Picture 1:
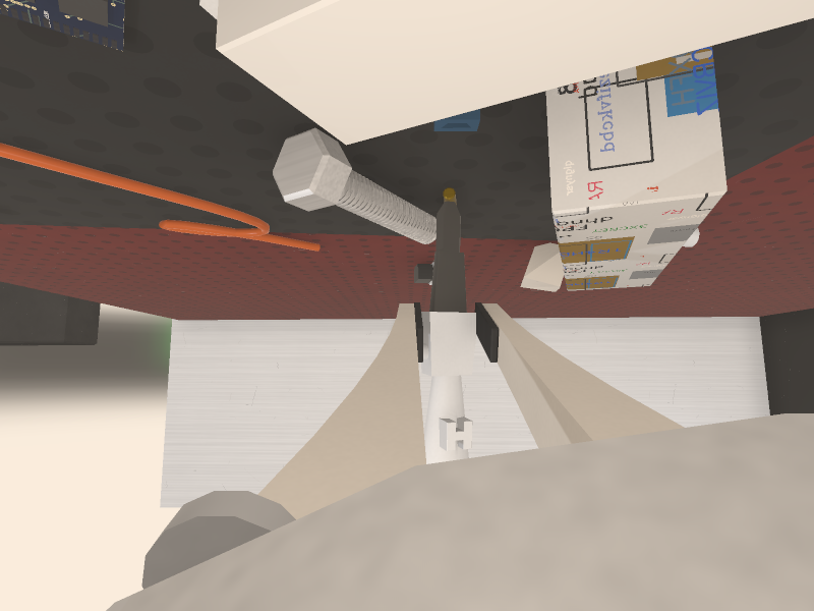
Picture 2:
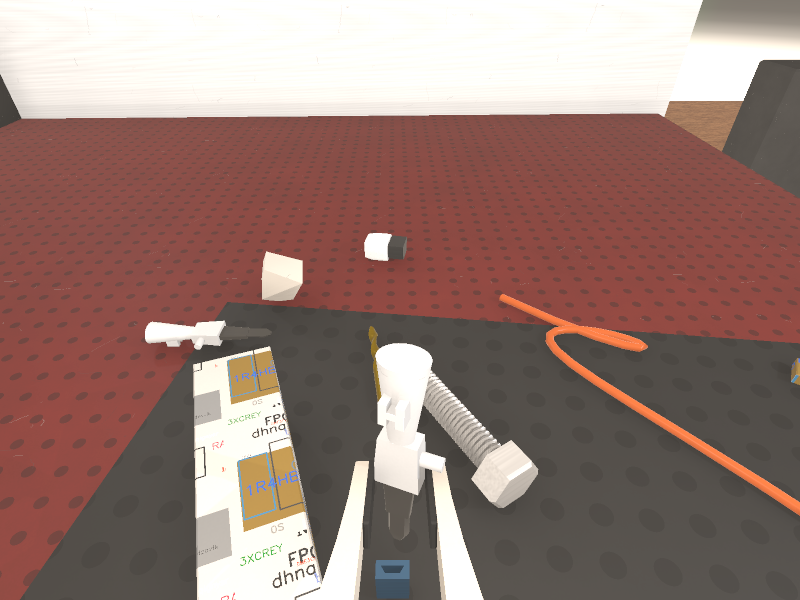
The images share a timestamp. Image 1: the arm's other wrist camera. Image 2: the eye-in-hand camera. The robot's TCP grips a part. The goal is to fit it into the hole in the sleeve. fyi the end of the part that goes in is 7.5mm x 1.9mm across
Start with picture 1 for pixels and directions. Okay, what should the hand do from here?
Tilt the part's tail end 2° to the right and 7° toward the viewer, pivoting on its tip. Roll it 21° anticlockwise, as seen from its tail end. Move the part 2.1 mm to the right. Then push it straight in.
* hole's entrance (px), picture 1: x=456, y=125
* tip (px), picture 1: x=450, y=201
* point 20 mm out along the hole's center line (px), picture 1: x=458, y=192
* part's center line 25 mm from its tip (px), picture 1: x=448, y=291
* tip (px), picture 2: x=397, y=538
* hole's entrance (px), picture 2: x=392, y=569
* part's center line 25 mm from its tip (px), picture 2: x=399, y=489
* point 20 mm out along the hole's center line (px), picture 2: x=391, y=543
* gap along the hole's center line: 22.4 mm
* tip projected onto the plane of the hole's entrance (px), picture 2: x=397, y=567
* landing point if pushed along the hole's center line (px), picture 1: x=449, y=126
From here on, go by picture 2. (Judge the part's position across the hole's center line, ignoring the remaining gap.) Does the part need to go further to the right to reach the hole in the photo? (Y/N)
N
